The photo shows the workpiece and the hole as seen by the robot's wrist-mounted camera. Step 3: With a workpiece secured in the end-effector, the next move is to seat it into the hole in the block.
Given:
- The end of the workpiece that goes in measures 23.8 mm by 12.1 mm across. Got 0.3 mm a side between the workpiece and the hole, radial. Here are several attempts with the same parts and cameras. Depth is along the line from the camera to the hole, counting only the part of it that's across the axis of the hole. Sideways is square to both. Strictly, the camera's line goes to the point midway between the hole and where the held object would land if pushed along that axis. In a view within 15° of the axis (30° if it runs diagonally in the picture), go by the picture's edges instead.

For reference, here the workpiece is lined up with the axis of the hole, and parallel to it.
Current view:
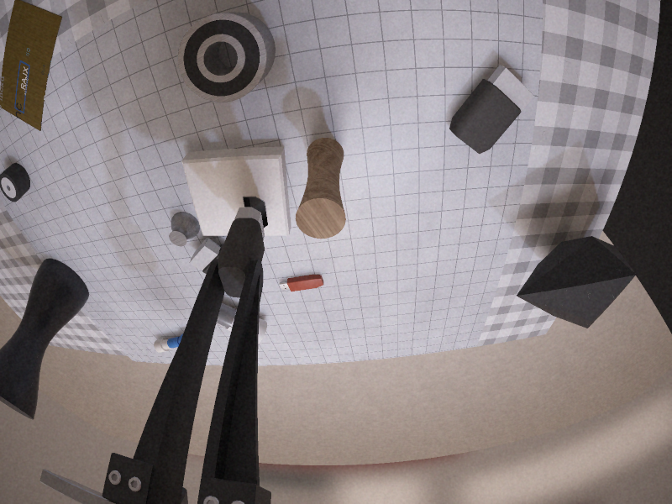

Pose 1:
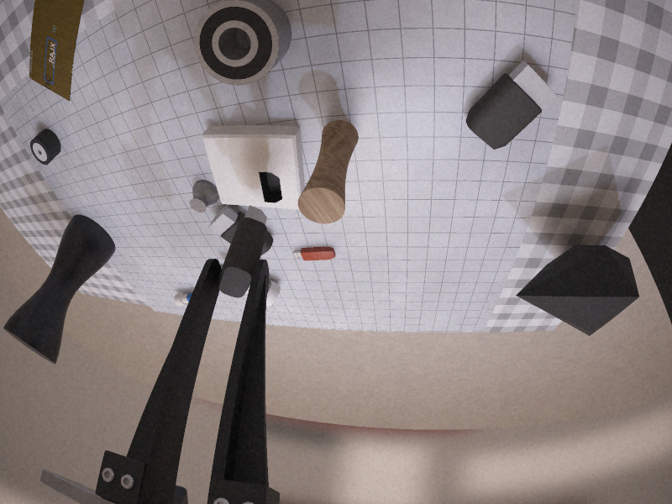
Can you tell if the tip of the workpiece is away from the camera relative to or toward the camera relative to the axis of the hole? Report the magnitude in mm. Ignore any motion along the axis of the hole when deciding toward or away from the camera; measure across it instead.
5.0 mm away
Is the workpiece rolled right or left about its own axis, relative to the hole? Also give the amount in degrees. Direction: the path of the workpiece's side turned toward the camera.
27° right
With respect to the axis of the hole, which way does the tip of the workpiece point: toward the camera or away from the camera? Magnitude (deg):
10° away
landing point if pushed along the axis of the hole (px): (267, 192)
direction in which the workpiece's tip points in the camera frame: [0.00, -0.67, 0.74]
